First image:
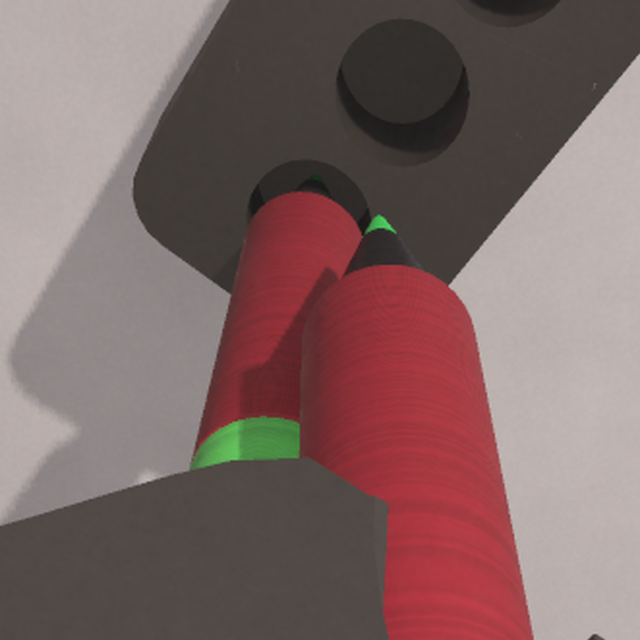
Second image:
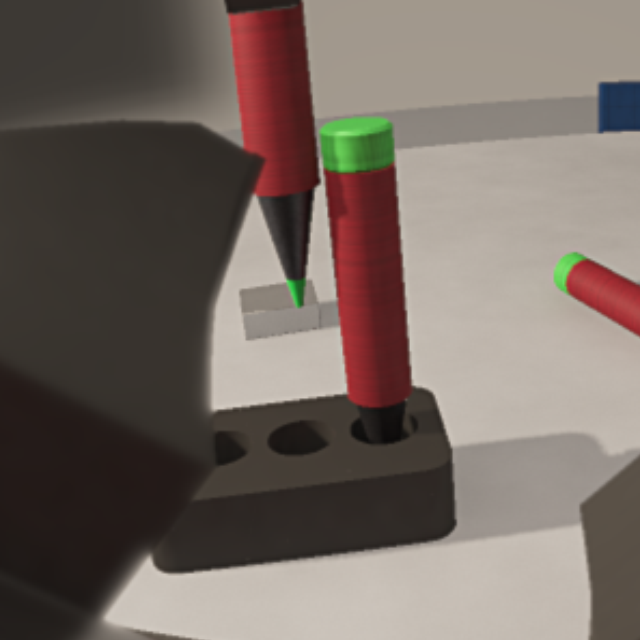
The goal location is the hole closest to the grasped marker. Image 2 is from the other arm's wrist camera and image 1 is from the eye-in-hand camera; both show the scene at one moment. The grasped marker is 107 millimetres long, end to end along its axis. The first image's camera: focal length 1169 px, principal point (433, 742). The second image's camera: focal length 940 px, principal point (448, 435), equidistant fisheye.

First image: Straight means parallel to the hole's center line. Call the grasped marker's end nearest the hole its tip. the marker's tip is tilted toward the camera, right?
yes
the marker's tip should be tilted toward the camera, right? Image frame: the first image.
no
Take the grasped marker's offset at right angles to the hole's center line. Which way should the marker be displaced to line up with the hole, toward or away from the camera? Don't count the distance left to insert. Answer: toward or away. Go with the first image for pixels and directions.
toward
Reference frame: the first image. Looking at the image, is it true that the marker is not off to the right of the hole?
Yes
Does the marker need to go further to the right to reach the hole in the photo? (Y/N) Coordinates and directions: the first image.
Y
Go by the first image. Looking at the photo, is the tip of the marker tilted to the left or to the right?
To the left.
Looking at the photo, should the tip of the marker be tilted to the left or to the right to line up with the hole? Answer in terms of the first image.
To the right.
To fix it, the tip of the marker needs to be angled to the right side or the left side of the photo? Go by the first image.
It needs to be angled to the right side.
